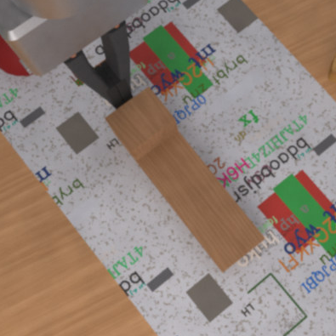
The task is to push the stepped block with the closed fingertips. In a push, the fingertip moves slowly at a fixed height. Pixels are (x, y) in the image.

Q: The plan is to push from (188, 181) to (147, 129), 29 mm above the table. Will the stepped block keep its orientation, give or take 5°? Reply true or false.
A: true

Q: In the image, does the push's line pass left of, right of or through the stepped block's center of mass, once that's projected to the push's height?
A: Through it

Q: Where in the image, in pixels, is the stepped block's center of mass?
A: (173, 166)

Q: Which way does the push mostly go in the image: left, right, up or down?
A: up
